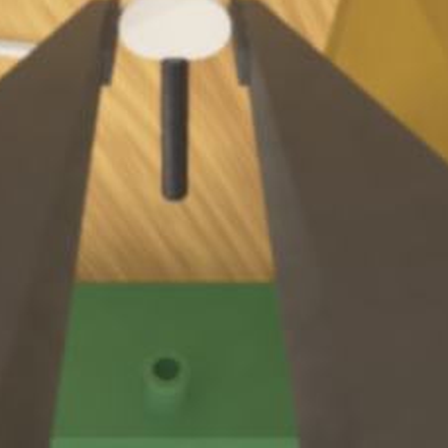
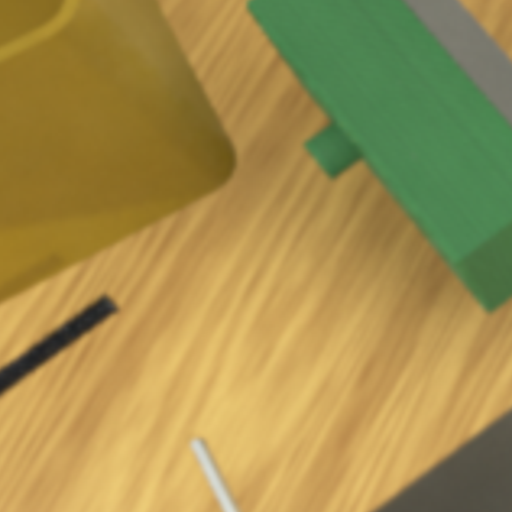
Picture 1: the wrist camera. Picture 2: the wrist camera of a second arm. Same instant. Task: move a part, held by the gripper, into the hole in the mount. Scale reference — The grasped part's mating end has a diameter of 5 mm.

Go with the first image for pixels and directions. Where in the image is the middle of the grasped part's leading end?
(174, 193)
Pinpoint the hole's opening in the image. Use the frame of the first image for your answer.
(166, 367)
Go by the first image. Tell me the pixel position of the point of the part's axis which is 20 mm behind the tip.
(174, 107)
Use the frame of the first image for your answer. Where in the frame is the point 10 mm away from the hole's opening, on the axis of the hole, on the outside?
(166, 336)
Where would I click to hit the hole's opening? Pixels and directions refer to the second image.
(316, 162)
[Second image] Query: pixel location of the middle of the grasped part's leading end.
(112, 301)
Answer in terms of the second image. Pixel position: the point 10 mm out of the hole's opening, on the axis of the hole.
(277, 191)
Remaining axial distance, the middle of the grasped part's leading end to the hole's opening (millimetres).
49.5 mm
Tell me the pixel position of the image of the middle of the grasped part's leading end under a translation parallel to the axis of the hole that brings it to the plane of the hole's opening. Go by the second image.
(312, 157)
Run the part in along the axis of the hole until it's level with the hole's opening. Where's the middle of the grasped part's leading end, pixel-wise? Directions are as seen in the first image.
(174, 367)
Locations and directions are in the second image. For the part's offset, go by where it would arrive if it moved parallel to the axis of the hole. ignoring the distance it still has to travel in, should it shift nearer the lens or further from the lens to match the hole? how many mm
nearer the lens, 0.9 mm
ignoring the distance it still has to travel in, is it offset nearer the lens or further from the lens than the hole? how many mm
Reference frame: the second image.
further from the lens, 0.9 mm
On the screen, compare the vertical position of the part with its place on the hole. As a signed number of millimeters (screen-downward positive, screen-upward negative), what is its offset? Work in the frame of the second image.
-1.4 mm
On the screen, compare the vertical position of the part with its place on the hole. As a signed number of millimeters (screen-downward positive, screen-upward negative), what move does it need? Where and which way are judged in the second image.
+1.4 mm
